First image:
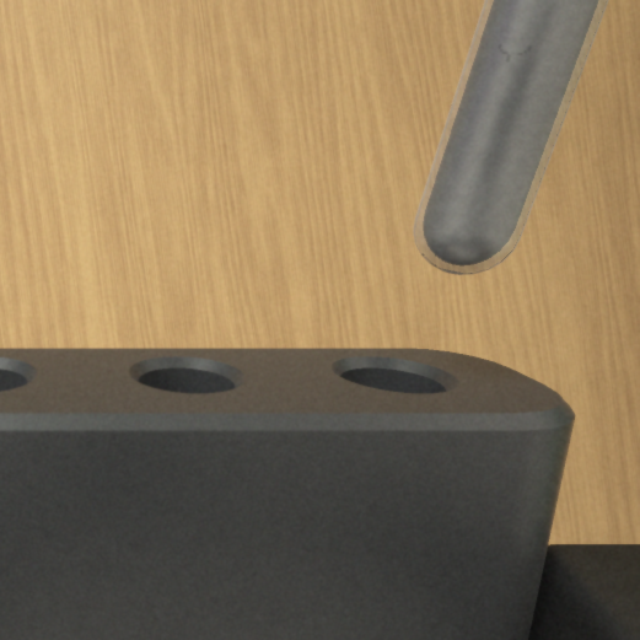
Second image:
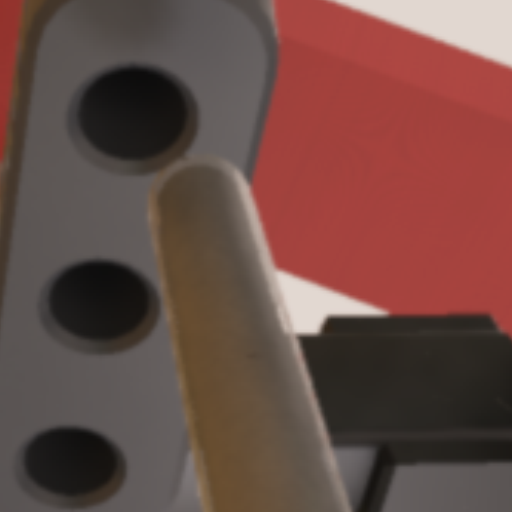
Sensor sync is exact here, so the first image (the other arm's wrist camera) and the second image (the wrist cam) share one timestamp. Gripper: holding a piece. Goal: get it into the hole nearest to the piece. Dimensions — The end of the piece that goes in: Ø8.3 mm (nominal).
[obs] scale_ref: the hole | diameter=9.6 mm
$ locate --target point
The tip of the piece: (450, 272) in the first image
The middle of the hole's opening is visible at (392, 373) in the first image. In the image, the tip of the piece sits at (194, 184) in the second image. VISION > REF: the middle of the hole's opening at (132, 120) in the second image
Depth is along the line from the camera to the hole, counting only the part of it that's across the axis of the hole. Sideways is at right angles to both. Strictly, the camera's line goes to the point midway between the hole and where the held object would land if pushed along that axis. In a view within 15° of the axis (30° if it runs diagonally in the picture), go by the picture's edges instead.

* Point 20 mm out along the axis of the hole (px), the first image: (420, 169)
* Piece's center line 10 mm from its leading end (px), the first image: (489, 159)
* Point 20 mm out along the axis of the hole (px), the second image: (133, 255)
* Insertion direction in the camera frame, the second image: [0.06, -0.59, 0.80]
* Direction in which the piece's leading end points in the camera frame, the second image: [0.00, -0.46, 0.89]
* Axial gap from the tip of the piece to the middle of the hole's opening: 11.2 mm
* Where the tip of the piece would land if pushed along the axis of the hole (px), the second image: (189, 113)
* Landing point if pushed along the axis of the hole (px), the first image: (432, 389)
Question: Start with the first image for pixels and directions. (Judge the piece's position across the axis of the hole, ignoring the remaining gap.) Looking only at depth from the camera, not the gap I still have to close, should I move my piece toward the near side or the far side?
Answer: Toward the far side.
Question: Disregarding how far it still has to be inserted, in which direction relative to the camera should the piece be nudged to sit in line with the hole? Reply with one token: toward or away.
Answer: away
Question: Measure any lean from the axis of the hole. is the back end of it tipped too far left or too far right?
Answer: right
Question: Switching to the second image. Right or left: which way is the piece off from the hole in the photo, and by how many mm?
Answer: Right, 5.0 mm
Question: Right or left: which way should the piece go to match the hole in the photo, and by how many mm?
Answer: Left, 5.0 mm
